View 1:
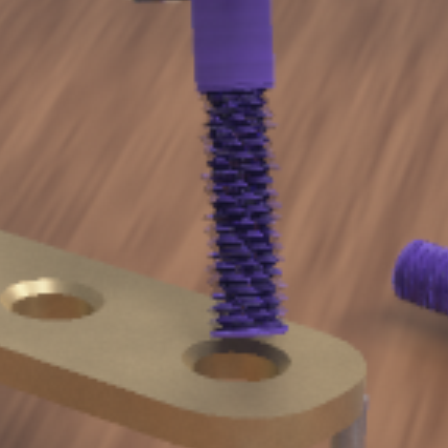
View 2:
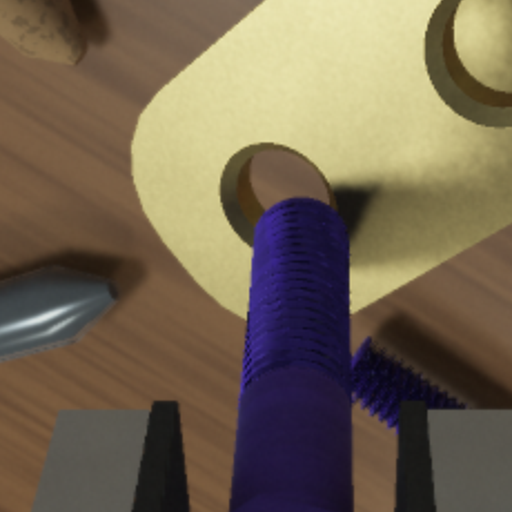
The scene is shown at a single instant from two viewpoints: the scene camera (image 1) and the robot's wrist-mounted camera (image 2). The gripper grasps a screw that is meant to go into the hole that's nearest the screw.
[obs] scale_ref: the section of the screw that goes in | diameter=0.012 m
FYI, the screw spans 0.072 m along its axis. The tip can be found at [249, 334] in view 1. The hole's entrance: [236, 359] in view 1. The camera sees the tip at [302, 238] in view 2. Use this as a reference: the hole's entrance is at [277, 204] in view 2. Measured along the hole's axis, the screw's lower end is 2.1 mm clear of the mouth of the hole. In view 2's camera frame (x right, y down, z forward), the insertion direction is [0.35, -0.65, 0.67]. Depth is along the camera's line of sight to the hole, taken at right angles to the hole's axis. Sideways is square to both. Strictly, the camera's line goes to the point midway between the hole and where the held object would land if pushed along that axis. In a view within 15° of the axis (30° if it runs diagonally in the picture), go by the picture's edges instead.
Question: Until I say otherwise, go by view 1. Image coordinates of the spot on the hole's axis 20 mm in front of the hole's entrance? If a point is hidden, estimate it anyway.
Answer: [242, 231]
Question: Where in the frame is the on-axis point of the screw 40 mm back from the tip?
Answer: [233, 60]
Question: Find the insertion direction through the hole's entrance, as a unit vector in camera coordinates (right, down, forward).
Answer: [0.00, 0.93, 0.37]
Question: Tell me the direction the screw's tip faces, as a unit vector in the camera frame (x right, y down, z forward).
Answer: [0.06, 1.00, 0.03]
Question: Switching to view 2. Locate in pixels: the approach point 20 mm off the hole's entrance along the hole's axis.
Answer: [210, 284]
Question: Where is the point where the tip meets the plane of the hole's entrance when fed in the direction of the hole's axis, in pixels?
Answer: [308, 231]
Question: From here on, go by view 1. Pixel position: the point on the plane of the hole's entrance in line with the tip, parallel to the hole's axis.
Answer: [248, 347]
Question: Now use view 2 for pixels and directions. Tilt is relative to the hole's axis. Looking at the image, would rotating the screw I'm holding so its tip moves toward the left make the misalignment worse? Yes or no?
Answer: Yes
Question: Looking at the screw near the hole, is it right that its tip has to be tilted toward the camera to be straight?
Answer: Yes
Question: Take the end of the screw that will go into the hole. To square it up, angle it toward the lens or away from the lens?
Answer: Toward the lens
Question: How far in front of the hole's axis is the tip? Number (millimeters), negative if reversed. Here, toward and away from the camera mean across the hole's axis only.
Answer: -0.1
